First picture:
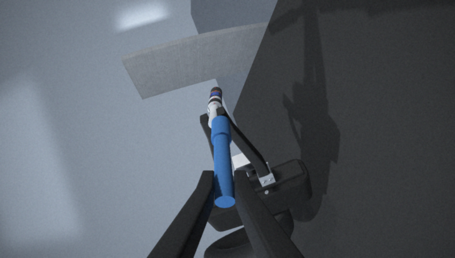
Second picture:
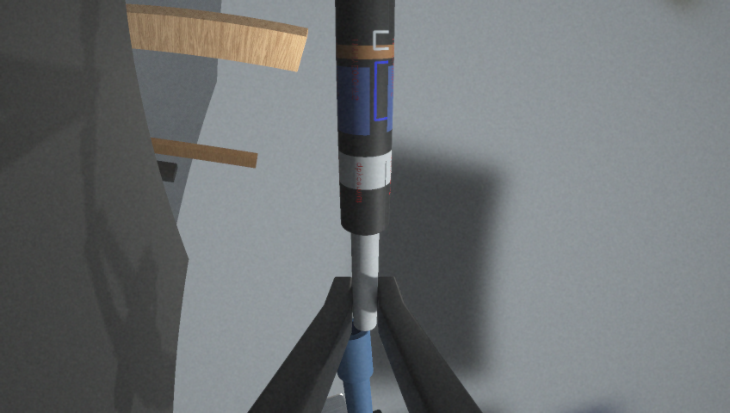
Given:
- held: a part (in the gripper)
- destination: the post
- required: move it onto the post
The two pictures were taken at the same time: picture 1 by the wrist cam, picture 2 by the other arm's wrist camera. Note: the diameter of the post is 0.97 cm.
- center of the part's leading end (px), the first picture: (220, 123)
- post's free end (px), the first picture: (213, 123)
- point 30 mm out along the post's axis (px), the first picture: (212, 137)
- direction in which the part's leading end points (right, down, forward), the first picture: [-0.05, -0.58, 0.81]
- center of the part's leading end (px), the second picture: (350, 328)
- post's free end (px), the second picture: (364, 322)
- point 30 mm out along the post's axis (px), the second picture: (364, 364)
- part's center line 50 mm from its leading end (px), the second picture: (359, 408)
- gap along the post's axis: 2.3 mm
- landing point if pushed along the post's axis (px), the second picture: (350, 324)
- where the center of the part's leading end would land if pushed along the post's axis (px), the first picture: (220, 122)

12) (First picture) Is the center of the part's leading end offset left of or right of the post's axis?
right

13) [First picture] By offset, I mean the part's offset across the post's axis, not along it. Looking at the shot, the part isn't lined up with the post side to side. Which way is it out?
Right

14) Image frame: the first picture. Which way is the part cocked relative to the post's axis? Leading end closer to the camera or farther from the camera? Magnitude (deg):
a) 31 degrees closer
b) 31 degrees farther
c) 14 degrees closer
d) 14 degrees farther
c

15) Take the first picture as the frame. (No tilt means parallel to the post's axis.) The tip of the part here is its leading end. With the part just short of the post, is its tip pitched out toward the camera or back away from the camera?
Out toward the camera

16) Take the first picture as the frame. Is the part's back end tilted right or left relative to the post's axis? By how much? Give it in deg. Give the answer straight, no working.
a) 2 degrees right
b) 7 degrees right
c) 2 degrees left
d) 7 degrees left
a

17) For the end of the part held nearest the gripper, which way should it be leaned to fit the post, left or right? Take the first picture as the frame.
left

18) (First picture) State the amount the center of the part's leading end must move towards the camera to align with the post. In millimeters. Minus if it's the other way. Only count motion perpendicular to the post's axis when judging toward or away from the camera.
-1.6

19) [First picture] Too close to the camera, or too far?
Too close.

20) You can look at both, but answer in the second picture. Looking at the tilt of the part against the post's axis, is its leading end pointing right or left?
left
